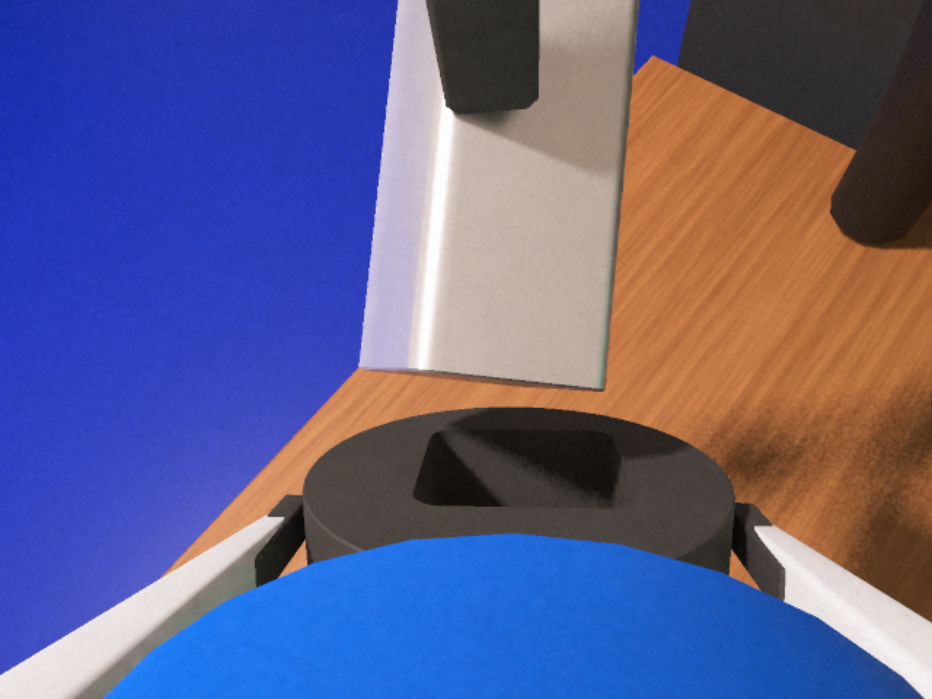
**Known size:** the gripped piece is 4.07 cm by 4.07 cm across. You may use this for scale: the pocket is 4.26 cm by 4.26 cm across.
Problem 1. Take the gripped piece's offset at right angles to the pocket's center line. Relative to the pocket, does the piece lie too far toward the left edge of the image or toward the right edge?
It lies too far toward the left edge.
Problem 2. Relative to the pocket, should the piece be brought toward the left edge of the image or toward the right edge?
It should be brought toward the right edge.
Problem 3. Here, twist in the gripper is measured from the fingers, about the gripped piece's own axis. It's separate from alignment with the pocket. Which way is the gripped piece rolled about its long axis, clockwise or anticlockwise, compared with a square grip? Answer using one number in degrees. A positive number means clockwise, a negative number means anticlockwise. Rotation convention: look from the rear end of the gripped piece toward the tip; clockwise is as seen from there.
-22
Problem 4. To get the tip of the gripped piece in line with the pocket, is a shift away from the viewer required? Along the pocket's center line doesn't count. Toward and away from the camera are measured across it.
Yes
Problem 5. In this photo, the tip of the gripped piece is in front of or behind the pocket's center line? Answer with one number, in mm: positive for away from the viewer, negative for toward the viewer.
-2.0
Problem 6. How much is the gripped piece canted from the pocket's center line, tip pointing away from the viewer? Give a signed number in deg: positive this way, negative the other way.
-17
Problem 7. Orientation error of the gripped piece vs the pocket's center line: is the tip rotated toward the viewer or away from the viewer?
Toward
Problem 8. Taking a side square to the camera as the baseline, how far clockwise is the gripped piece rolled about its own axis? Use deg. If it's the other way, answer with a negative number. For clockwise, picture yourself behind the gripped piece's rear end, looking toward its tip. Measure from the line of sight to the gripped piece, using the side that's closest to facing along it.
-24
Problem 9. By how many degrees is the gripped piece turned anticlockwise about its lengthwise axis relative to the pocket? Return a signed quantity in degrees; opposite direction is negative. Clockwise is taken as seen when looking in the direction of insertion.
26
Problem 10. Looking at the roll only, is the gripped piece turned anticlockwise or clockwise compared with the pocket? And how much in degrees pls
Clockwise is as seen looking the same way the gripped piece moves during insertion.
Anticlockwise, 26 degrees
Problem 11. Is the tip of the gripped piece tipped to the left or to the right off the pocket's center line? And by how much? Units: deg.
Left, 6 degrees
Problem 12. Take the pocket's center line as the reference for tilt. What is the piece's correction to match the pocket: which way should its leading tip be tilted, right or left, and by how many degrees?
Right, 6 degrees
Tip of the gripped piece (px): x=475, y=380
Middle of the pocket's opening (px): x=521, y=463
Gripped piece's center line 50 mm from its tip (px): x=498, y=141
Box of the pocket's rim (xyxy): [408, 428, 639, 509]
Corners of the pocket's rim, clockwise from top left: x=433, y=428, x=611, y=430, x=639, y=509, x=408, y=505
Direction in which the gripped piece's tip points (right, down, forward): [-0.10, 0.99, -0.06]
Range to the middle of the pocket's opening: 16.3 cm
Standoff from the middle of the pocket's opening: 19.0 mm
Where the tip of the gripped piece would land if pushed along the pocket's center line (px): x=476, y=466
